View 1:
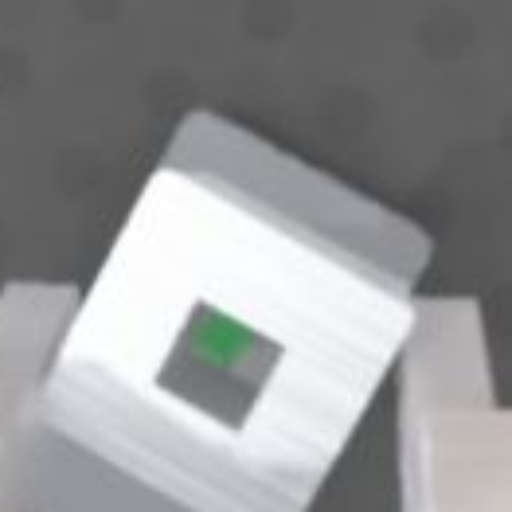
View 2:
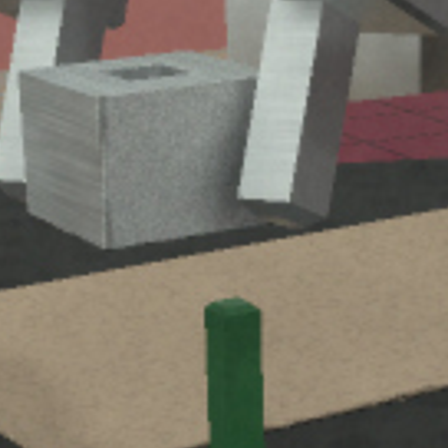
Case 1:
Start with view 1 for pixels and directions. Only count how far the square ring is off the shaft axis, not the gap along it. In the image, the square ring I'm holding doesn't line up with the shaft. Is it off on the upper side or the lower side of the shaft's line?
upper

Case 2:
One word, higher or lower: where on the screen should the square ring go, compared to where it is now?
lower

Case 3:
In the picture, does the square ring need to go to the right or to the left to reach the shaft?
It needs to go to the left.

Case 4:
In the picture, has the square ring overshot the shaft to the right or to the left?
It has overshot to the right.

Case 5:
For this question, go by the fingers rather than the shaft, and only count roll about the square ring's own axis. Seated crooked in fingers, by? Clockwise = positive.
+27°

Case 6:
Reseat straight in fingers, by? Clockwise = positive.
-27°

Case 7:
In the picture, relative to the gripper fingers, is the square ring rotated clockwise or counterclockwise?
It's rotated clockwise.
